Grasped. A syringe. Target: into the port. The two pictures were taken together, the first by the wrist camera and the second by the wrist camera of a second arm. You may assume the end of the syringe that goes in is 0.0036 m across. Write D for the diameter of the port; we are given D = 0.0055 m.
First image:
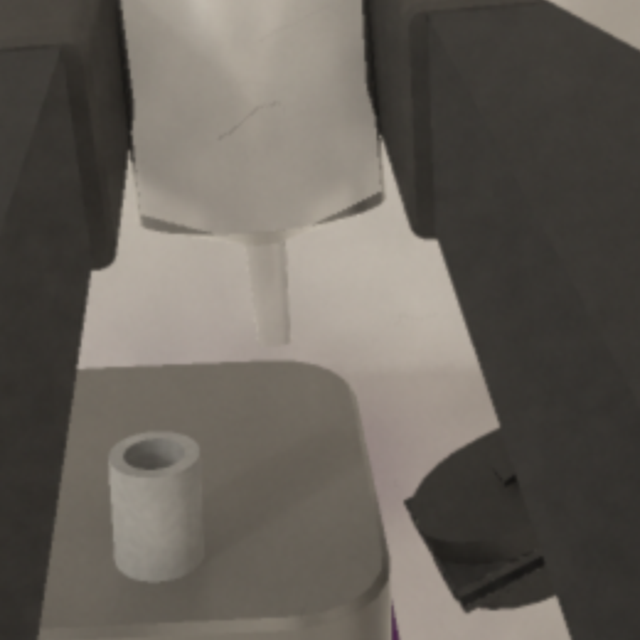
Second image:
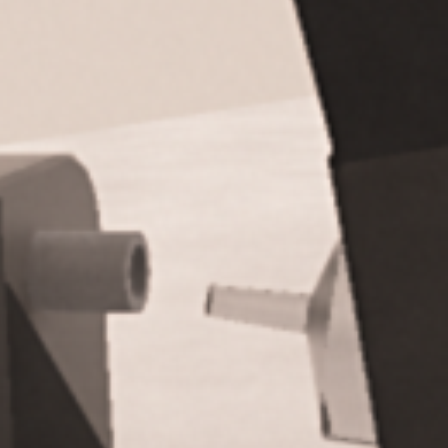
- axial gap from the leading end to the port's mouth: 10.0 mm
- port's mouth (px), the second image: (138,272)
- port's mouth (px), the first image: (154,453)
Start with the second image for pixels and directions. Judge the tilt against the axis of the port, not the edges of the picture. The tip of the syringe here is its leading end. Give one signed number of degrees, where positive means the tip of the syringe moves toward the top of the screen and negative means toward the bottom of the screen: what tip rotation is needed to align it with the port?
-7
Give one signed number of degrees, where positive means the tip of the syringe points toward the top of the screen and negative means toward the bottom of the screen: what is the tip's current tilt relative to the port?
7
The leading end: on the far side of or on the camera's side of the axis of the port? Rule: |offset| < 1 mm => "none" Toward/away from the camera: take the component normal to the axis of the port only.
camera's side
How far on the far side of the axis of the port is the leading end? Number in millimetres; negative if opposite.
-10.7
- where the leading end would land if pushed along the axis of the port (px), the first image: (278,446)
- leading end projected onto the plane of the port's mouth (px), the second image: (102,299)
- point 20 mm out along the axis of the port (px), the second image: (342,272)
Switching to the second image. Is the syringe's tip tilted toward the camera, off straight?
Yes.
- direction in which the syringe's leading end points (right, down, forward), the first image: [0.09, 0.99, 0.09]
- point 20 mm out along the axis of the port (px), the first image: (142,240)
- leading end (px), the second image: (208,300)
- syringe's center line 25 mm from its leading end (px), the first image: (247,57)
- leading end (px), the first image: (274,342)
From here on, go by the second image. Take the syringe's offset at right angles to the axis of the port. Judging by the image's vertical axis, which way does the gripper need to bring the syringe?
Up
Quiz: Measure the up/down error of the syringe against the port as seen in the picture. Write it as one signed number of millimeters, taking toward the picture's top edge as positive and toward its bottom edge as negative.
-2.6 mm
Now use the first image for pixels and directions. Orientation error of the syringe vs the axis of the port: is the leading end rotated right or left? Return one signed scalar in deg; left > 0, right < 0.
-3
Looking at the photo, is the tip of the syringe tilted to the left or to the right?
To the right.
